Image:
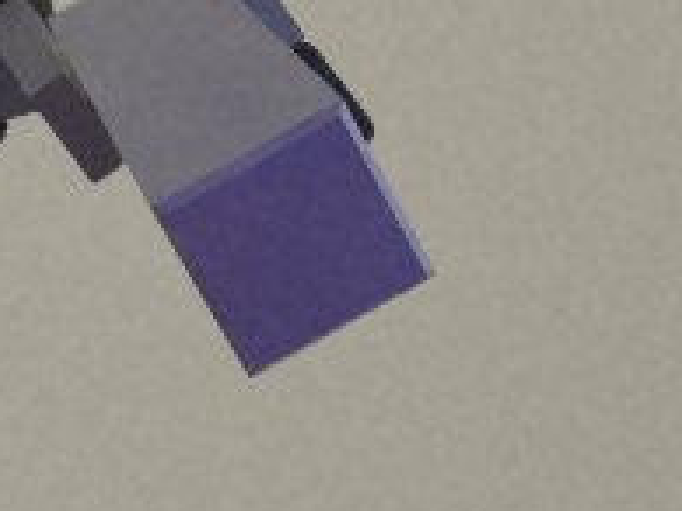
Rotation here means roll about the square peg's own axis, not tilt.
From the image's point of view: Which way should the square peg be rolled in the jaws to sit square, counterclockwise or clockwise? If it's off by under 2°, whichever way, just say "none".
counterclockwise
